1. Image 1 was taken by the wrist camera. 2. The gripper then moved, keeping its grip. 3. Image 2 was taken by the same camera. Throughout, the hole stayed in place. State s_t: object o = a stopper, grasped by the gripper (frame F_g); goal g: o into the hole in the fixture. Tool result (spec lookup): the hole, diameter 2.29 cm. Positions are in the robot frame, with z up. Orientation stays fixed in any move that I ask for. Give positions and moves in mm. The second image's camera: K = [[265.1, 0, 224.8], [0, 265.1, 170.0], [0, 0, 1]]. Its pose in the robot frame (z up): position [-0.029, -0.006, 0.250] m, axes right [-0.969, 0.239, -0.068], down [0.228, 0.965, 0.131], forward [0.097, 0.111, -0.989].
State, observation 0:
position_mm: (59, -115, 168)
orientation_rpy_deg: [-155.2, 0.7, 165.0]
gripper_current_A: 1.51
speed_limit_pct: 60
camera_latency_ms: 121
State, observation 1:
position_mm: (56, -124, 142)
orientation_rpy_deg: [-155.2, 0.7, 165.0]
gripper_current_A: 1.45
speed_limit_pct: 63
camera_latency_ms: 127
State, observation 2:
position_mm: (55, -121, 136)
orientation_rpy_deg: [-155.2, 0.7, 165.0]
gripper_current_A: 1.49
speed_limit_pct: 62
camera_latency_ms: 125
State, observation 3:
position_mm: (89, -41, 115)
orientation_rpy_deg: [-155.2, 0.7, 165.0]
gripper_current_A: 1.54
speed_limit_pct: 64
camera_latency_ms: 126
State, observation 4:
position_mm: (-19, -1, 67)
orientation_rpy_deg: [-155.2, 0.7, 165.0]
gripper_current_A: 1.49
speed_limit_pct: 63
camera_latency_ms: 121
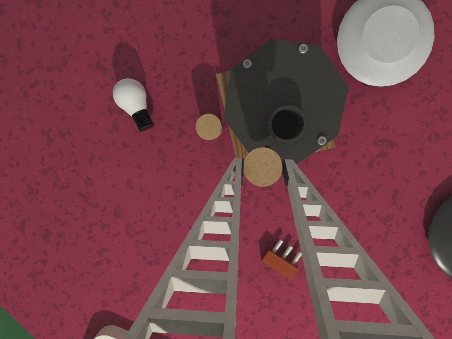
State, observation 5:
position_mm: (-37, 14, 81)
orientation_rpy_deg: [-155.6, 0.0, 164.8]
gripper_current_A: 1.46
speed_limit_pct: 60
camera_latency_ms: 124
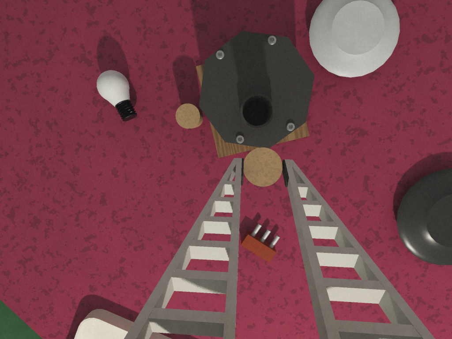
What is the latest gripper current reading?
1.46 A
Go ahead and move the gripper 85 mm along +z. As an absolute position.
(-37, 14, 166)
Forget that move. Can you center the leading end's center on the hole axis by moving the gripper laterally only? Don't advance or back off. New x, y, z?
(-40, -26, 81)
